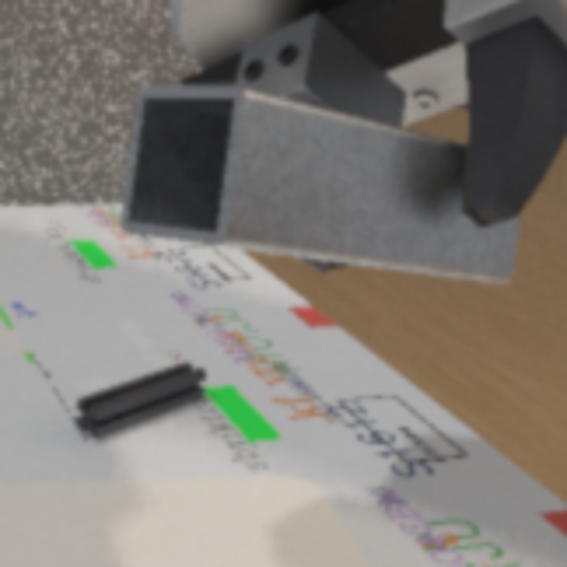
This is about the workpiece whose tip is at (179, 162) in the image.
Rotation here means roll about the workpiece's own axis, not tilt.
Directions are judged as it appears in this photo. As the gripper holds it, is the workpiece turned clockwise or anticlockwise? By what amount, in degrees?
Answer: Clockwise, 19 deg
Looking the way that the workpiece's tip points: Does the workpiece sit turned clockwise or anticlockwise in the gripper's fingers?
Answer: Anticlockwise
